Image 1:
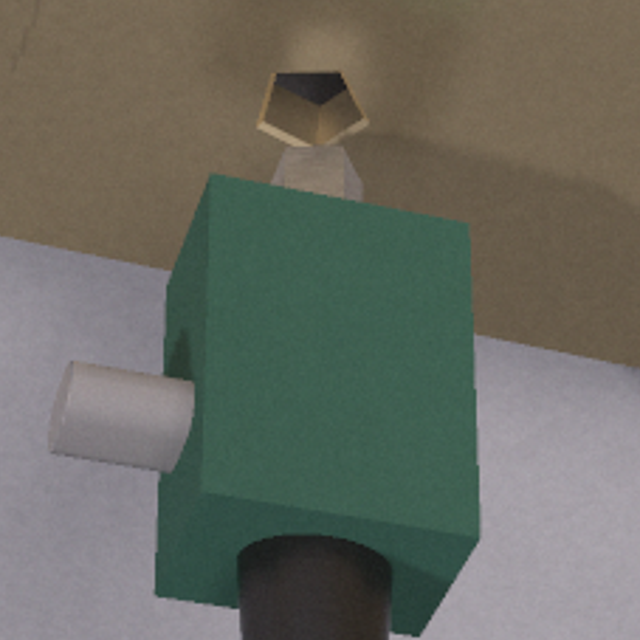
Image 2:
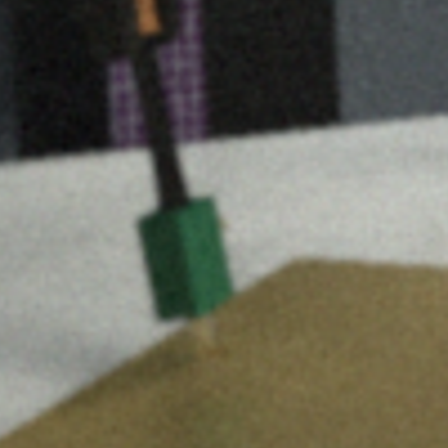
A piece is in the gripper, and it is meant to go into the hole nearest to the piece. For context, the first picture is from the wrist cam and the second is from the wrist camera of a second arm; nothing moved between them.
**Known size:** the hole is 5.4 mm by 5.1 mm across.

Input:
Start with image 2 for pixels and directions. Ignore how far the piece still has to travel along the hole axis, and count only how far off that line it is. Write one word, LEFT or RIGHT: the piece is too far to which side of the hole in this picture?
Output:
LEFT
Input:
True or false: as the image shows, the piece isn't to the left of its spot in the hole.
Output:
False
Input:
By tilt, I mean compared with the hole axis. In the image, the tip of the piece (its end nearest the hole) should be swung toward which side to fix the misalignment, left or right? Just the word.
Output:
left
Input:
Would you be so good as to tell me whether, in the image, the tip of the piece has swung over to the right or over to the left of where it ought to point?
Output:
It has swung 8° over to the right.
